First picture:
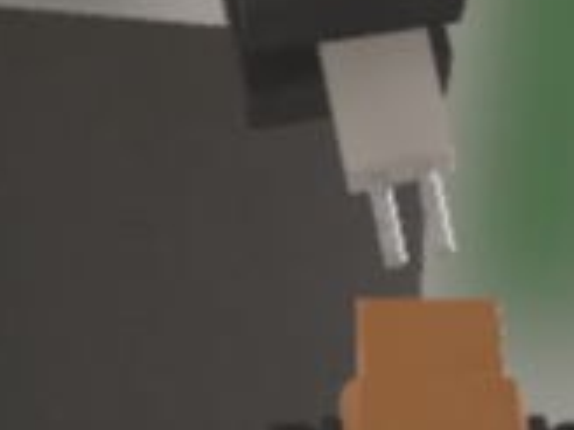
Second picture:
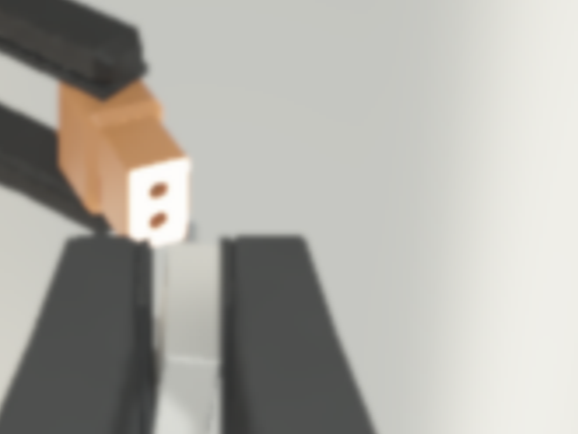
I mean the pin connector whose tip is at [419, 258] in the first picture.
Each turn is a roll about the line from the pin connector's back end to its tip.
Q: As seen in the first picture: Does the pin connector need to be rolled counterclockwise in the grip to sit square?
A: no
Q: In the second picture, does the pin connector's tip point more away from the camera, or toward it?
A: away
